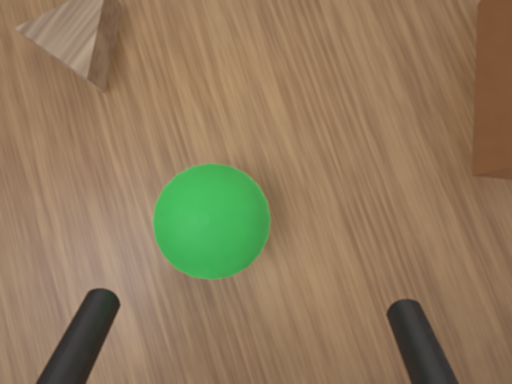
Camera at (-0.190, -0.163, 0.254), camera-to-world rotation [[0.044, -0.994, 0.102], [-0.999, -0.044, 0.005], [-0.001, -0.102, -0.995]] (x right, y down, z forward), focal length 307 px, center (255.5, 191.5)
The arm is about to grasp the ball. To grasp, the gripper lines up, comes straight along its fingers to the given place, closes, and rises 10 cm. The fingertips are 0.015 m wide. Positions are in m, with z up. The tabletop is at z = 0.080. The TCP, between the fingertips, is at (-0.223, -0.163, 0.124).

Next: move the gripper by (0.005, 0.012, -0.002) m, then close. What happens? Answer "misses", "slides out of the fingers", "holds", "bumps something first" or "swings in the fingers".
misses

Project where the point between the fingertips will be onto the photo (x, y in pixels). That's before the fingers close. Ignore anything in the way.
(224, 289)
